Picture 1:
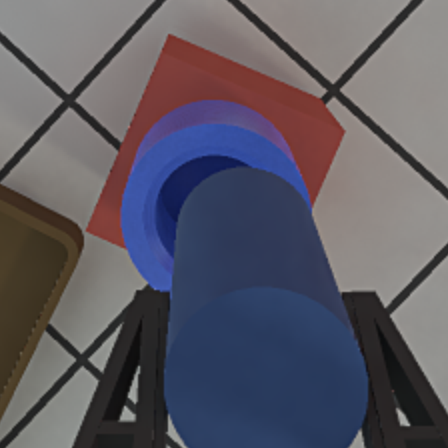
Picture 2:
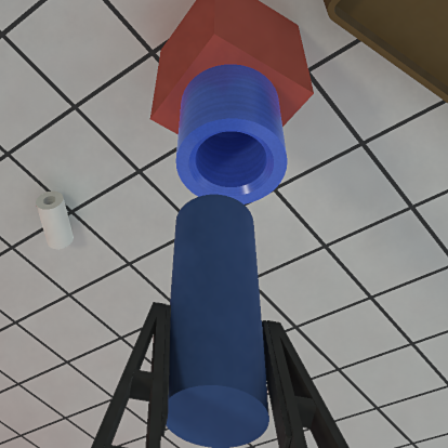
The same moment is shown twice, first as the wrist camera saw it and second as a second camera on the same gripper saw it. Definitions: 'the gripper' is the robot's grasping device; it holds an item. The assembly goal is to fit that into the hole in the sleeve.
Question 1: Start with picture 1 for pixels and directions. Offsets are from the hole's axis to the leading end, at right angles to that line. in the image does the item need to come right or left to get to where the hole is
left
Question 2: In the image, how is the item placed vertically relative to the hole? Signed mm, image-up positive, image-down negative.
+3.1 mm
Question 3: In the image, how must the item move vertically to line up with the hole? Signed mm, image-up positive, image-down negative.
-3.1 mm
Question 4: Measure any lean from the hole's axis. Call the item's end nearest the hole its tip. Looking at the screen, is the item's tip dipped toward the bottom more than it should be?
No
